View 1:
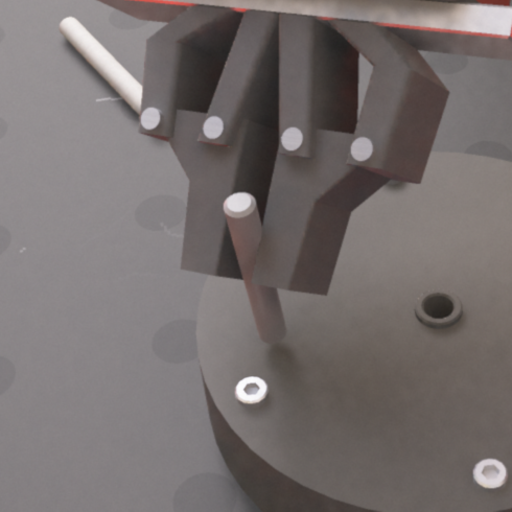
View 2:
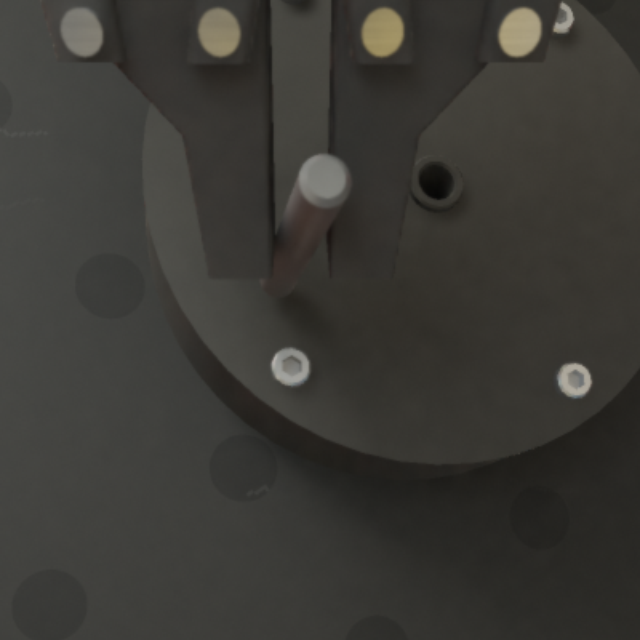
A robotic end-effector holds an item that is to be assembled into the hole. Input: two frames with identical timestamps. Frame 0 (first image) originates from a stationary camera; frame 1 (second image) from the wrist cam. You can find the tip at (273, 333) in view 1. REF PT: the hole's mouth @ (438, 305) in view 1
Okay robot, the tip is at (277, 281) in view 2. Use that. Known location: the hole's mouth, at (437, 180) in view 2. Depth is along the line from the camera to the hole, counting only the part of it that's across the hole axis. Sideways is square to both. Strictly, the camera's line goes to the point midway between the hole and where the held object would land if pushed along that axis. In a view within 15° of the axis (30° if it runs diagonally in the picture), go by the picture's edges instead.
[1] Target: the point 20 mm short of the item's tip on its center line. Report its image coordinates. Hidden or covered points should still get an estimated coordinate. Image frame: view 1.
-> (259, 280)
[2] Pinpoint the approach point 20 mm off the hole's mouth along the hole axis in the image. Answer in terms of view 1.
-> (440, 243)
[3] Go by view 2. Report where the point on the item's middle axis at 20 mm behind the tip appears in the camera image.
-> (293, 246)
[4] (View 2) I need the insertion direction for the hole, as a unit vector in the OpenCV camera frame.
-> [-0.17, 0.12, 0.98]
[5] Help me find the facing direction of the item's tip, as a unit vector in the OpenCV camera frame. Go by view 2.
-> [-0.16, -0.01, 0.99]
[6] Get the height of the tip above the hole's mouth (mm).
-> 0.4 mm
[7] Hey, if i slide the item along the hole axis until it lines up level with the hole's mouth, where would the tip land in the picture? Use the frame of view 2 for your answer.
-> (276, 282)
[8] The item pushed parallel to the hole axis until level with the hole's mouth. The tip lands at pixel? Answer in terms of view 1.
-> (273, 335)
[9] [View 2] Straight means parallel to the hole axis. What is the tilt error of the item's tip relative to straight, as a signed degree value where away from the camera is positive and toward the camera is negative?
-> +7°
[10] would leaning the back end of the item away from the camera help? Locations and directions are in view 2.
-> yes
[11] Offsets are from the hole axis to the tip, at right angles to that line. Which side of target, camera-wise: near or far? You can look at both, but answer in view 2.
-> Near.
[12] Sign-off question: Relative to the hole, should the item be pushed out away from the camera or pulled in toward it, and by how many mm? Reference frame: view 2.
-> Out away from the camera, 33.2 mm
